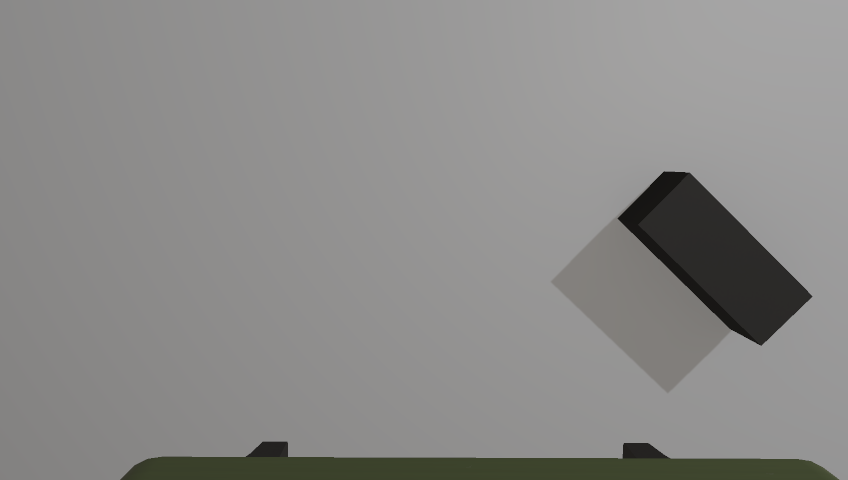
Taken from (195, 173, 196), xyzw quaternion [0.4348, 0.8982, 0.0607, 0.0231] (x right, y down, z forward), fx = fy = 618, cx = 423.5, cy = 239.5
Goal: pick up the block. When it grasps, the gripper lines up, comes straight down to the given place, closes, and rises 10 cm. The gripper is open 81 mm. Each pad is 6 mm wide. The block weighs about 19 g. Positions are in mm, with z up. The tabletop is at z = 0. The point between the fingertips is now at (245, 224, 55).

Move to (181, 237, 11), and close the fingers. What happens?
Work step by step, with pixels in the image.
Open fingertips: (477, 251) and (742, 253)
Their height above the table: 11 mm
Way in: a finger hits the block at (765, 249).
Answer: A finger hits the block on the way in.

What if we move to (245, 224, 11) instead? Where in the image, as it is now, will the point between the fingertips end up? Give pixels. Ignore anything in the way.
(447, 386)

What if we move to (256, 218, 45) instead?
(405, 453)

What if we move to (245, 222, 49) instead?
(445, 435)
